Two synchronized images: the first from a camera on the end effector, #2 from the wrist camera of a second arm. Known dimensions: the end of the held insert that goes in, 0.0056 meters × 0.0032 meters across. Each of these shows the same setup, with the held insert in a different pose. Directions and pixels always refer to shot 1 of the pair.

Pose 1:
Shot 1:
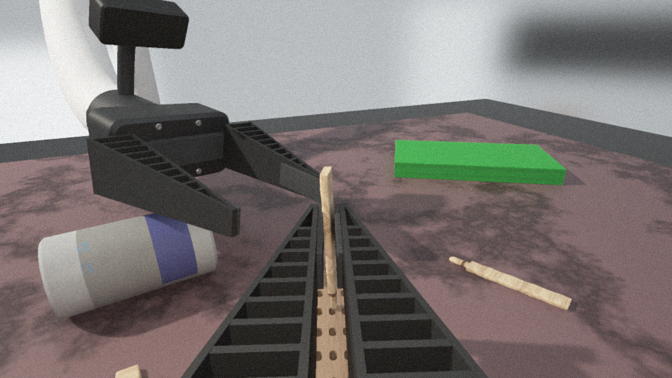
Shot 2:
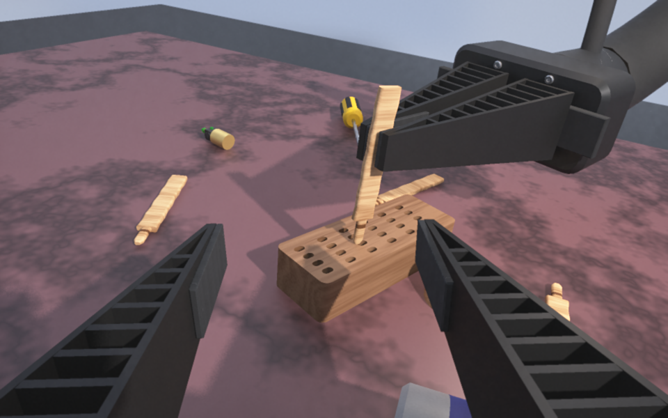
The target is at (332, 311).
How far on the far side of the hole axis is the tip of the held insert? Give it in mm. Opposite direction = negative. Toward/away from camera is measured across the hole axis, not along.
2.6
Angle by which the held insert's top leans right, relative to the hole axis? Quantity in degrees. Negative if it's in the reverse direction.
-2.1
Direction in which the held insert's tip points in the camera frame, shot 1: [0.04, 0.89, 0.45]
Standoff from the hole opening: 0.2 mm

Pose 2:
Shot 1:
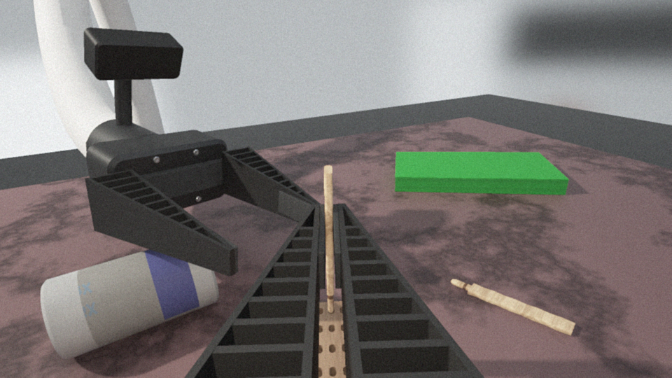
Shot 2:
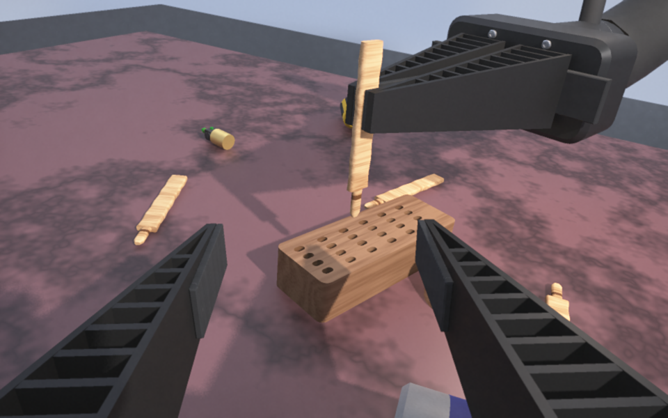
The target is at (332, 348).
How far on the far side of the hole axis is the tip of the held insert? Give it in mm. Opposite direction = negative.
8.4
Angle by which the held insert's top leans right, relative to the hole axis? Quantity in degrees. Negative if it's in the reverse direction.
2.2
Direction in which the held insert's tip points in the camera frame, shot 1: [0.01, 0.91, 0.40]
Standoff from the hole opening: 19.0 mm

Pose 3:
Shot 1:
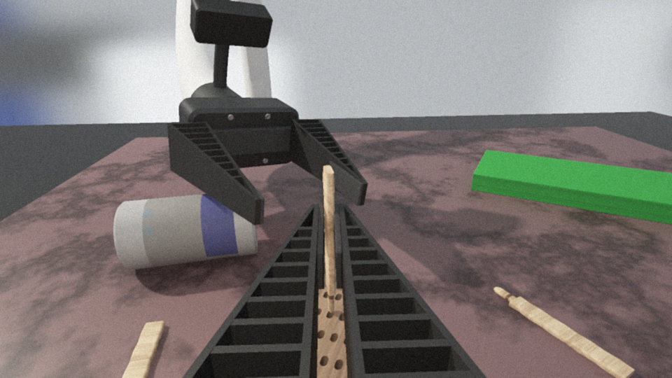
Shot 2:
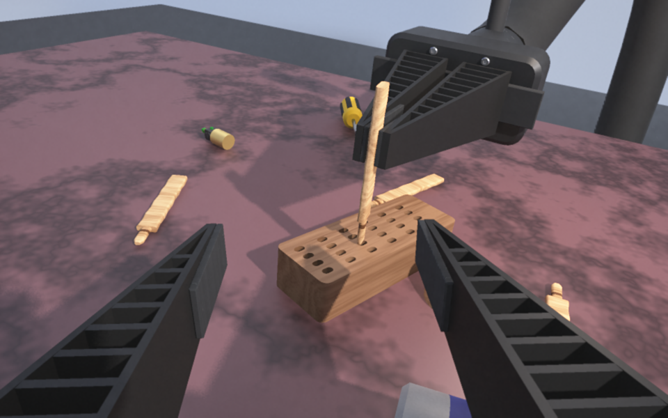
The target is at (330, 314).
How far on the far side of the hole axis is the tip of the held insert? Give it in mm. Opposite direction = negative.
1.8
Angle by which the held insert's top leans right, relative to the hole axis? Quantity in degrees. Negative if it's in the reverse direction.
0.0
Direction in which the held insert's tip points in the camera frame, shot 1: [0.01, 0.91, 0.40]
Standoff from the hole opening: 1.0 mm

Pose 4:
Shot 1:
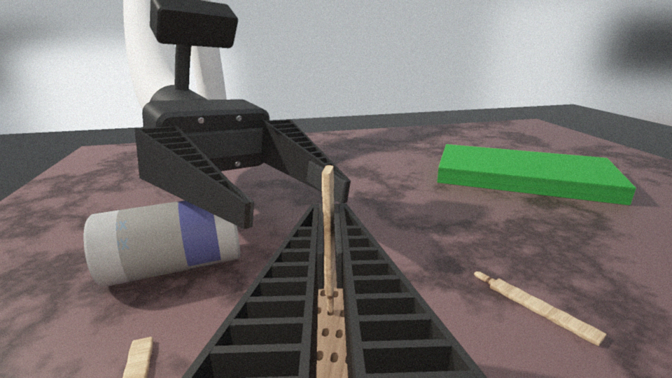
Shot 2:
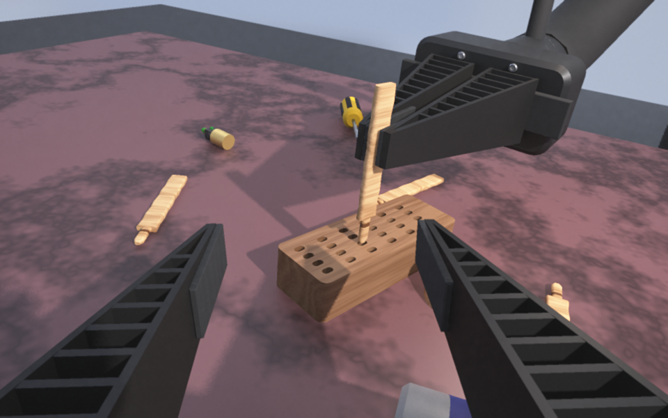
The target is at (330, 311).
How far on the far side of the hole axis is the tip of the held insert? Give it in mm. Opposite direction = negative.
0.1
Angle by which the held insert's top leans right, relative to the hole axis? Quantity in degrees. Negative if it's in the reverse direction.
-0.1
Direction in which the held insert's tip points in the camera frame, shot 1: [0.01, 0.91, 0.41]
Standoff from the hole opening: 0.8 mm
